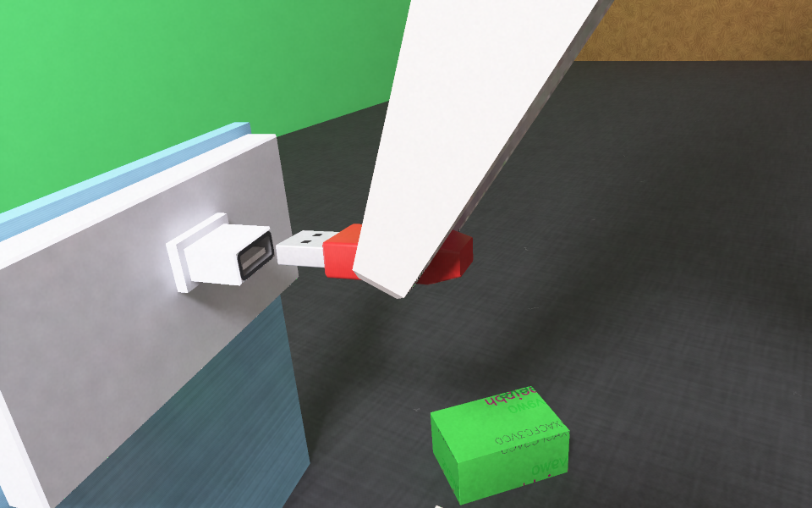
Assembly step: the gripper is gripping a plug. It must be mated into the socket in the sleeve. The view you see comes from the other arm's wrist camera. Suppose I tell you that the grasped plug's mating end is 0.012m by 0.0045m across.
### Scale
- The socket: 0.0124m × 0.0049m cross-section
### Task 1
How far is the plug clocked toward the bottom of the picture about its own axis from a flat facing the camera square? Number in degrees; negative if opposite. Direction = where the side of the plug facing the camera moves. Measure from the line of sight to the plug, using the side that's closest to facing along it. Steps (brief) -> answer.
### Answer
Across its tip, its midline runs from x=289, y=237 to x=291, y=256
Square to the camera, that would run from x=290, y=236 to x=289, y=257
So it's rolled about 18° toward the bottom of the picture
Final answer: 18

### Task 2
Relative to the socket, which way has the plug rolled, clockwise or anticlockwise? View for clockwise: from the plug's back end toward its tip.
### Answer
clockwise

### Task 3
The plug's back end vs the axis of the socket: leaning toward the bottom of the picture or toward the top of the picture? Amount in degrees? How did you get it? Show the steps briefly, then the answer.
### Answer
Tip at x=290, y=246
30 mm back along its center line: x=418, y=253
If it were straight, that would be at x=419, y=255
The difference has a component of 1.9 px toward the top of the picture
At about 4.85 px/mm, that's 1.9 / 4.85 = 0.4 mm
Its back end leans asin(0.4 / 30) = 1° that way, so its tip points toward the bottom of the picture
Final answer: 1° up

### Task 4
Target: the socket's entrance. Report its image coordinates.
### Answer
x=256, y=255

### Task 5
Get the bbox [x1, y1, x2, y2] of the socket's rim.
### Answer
[239, 234, 272, 276]

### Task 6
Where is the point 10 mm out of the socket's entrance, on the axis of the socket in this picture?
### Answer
x=295, y=258

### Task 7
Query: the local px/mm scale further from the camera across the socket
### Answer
2.4

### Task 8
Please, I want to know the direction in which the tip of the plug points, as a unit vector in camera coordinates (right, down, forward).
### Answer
[-0.94, -0.05, 0.34]

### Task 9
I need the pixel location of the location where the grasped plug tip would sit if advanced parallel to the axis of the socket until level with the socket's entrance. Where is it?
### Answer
x=257, y=244

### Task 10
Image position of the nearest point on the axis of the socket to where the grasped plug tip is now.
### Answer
x=289, y=257
